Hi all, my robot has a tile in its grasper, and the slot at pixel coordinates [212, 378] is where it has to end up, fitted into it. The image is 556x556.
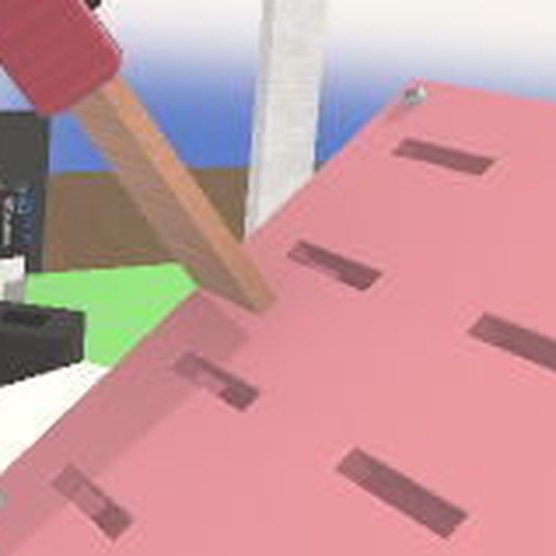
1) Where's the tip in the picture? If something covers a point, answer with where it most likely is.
(235, 292)
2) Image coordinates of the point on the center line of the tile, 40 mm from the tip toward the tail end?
(105, 110)
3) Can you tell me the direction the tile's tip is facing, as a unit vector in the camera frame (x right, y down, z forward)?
[0.56, 0.77, 0.31]
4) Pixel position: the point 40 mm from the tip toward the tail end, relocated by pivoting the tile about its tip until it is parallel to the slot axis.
(107, 113)
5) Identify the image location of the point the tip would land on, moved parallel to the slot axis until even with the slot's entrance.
(239, 298)
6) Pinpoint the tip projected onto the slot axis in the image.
(207, 371)
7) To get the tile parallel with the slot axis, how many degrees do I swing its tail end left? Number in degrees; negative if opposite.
0.0
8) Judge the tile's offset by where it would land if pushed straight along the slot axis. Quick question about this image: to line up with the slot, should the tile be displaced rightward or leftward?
It should be displaced leftward.
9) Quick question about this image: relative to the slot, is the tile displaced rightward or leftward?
It's displaced rightward.
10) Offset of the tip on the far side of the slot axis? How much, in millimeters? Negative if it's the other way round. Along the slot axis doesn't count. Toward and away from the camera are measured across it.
14
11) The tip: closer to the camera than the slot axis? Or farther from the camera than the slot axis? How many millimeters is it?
Farther, 14 mm
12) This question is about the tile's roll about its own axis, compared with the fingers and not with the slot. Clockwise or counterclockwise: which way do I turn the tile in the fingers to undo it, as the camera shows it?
clockwise
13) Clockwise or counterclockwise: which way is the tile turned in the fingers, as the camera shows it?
counterclockwise
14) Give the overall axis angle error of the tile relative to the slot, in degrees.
2.5 degrees
